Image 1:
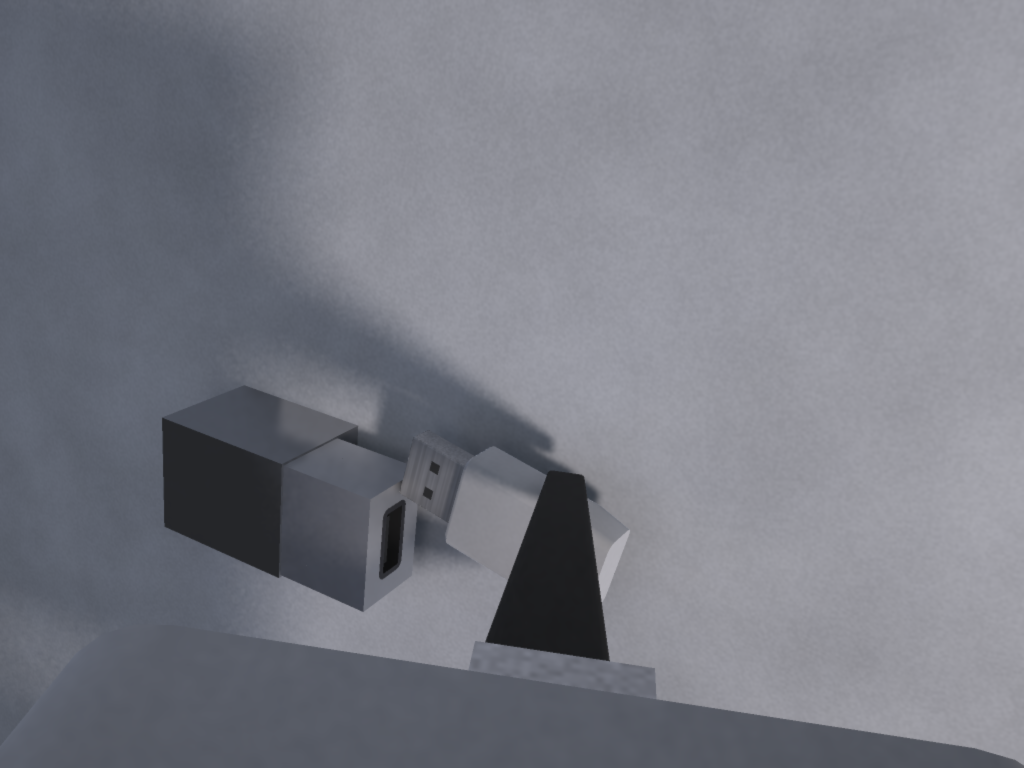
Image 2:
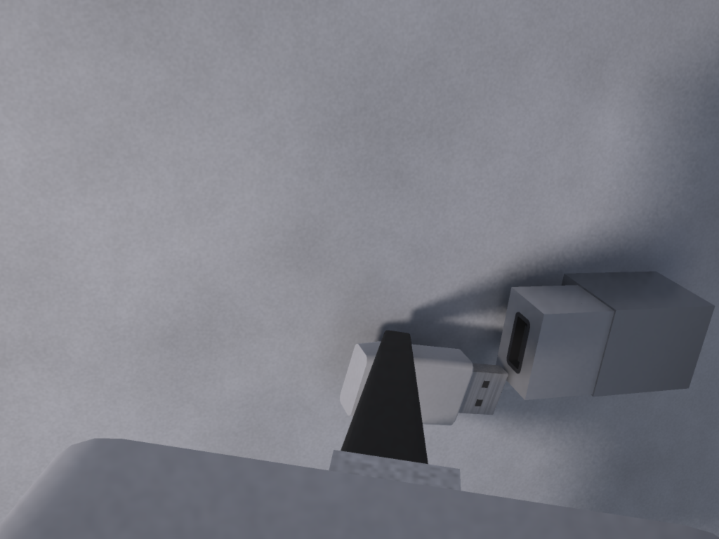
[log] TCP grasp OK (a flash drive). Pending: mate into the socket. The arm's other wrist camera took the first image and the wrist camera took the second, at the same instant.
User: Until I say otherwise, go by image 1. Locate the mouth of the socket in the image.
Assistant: x=392, y=539
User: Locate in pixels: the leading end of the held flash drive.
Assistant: x=413, y=461
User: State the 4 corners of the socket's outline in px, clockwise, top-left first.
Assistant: x=386, y=514, x=402, y=504, x=397, y=563, x=382, y=574
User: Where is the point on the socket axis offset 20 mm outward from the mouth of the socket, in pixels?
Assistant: x=487, y=578
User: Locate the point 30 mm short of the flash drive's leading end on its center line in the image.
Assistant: x=555, y=545
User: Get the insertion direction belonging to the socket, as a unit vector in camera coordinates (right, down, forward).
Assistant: [-0.87, -0.27, 0.42]
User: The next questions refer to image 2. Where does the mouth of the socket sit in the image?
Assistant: x=518, y=342
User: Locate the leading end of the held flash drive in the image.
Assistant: x=496, y=390
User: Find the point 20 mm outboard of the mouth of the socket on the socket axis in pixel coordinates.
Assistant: x=442, y=347
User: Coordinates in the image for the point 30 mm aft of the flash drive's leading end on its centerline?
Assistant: x=391, y=382
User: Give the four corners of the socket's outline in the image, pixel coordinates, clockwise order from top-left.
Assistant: x=518, y=315, x=527, y=324, x=518, y=369, x=508, y=360
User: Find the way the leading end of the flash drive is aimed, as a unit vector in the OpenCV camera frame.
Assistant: [0.91, 0.13, 0.41]
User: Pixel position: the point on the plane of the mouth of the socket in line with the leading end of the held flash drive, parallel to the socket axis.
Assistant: x=501, y=389
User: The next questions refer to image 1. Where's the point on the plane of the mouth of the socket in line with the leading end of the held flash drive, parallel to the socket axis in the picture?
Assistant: x=407, y=459
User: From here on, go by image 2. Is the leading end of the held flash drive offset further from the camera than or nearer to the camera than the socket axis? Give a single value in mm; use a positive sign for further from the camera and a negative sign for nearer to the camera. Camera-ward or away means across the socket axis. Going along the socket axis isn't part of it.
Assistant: 10.4
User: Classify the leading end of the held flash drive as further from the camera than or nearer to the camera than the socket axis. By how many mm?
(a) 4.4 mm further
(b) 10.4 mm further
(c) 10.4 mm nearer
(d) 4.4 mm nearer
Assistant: b
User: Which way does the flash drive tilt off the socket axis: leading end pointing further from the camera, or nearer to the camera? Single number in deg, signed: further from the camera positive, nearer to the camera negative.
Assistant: 6.8
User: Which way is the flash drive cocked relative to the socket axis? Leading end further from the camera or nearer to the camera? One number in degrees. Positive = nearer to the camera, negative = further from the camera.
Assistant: -6.8
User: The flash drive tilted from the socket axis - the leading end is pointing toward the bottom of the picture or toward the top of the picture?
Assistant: Down
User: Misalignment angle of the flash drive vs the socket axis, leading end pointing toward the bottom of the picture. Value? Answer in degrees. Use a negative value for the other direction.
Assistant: 7.5
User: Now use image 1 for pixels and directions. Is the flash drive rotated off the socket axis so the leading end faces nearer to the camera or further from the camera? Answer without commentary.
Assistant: Nearer
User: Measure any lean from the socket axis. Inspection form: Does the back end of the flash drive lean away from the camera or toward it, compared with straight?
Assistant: The back end leans 3.9° away from the camera.
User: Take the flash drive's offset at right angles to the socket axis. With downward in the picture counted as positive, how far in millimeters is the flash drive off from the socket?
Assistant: -14.2 mm
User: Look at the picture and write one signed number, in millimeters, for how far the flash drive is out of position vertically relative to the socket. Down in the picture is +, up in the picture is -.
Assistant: -14.2 mm
